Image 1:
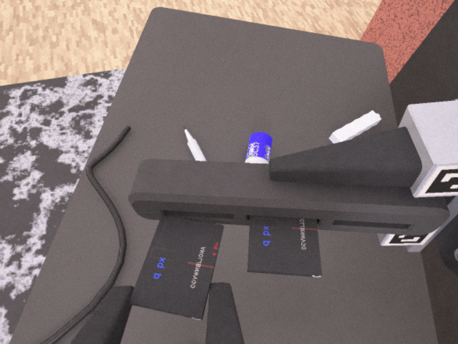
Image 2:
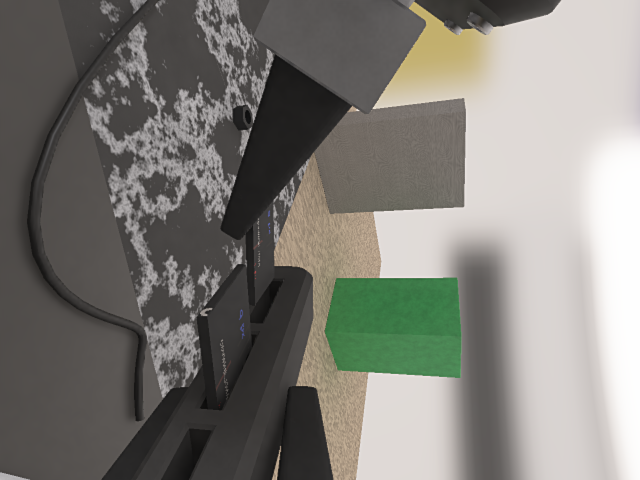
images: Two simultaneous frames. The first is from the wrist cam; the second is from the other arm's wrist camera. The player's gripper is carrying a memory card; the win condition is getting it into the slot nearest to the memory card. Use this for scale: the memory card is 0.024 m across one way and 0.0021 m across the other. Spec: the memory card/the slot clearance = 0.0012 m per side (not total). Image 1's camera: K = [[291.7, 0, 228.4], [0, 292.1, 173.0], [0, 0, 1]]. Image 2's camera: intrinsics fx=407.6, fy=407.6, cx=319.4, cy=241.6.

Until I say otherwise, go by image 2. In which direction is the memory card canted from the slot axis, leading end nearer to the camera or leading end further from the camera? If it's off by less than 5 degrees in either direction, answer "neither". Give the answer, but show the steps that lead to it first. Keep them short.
If it were straight, the memory card would be seen about 63° from end-on
It's seen about 70° from end-on
Its back end leans 70 - 63 = 7° further from the camera, so its leading end points nearer to the camera
Answer: nearer
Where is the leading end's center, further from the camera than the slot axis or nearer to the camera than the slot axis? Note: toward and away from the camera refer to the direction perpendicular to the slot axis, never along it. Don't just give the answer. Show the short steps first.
Image 2: leading end at [262, 290], slot at [265, 298]
Image 1: leading end at [192, 220], slot at [198, 215]
Let g be the gap along the axis, d the offset away from image 2's camera, and s the offset to the right in image 2
s ≈ -0.8 mm
In image 2 it looks 2.5 mm out along the axis: 0.89 g + 0.46 d = 2.5
In image 1 it looks -1.8 mm across the axis (right is positive): -0.89 d - 0.46 s = -1.8
Solving: g = 1.5 mm, d = 2.4 mm
Answer: further
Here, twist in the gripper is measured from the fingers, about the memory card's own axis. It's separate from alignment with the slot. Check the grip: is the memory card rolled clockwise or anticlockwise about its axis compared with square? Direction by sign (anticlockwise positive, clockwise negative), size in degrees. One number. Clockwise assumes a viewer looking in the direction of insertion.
2
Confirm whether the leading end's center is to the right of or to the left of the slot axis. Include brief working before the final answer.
Leading end at [262, 290], slot at [265, 298]
Gap along the axis ≈ 1.5 mm
Pushed straight in, it lands at [262, 294]
Its miss has a component of 2.8 px to the left
Scale that way ≈ 3.4 px/mm
Offset = 2.8 / 3.4 = 0.8 mm
Answer: left
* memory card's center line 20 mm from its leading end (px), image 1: [176, 273]
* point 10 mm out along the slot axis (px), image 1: [194, 241]
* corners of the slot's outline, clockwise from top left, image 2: [268, 278], [282, 279], [261, 322], [245, 321]
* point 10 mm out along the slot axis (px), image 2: [263, 267]
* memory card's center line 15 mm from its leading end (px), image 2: [261, 241]
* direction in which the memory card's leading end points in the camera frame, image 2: [-0.01, 0.97, 0.23]
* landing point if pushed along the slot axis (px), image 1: [193, 217]
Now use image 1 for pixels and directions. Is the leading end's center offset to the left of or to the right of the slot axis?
left
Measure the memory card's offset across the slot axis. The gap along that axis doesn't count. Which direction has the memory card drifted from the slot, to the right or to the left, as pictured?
It has drifted to the left.
